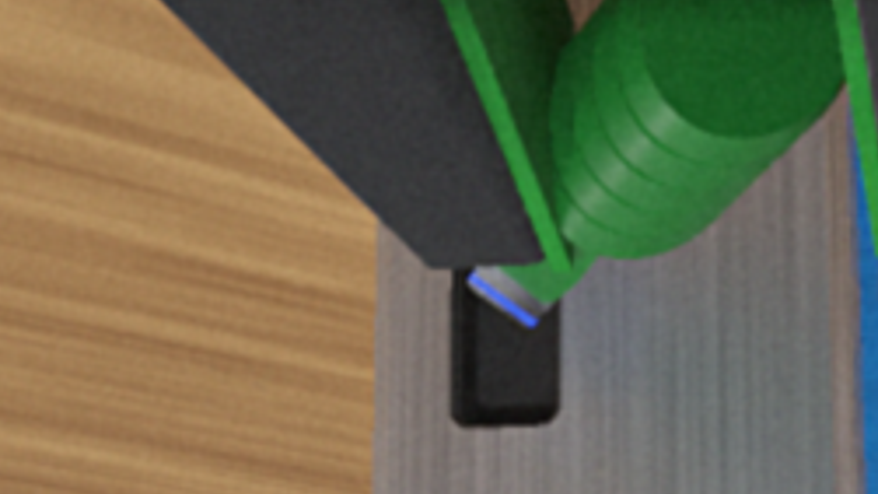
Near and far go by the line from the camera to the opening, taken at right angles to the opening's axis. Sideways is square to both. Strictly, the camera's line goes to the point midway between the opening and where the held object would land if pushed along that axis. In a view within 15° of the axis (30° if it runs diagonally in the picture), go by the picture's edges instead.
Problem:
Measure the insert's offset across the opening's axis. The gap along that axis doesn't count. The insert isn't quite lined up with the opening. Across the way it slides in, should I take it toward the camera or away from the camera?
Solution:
toward

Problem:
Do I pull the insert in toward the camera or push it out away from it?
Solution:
Pull it in toward the camera, 2.4 mm.

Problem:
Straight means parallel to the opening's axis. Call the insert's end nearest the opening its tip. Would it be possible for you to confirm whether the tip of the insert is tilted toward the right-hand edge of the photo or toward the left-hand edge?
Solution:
It is tilted toward the left-hand edge.

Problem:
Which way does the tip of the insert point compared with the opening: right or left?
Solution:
Left

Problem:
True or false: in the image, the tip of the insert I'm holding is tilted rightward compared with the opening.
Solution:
False

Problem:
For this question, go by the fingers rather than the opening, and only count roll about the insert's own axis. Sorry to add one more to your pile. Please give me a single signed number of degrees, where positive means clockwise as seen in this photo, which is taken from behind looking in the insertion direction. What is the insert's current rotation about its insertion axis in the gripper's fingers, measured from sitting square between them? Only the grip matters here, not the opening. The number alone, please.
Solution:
31

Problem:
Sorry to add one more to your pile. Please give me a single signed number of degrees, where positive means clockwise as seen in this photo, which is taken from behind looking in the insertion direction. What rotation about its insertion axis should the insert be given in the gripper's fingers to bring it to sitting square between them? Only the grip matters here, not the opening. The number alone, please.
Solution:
-31

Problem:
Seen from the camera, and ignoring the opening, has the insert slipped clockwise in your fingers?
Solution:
Yes

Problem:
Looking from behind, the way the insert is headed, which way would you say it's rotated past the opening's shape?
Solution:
Clockwise.

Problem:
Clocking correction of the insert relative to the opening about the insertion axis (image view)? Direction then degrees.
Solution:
CCW 31 deg

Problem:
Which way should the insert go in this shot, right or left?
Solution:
It should go left.

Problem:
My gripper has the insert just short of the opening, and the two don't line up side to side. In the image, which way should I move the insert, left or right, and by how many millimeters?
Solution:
Left, 3.2 mm
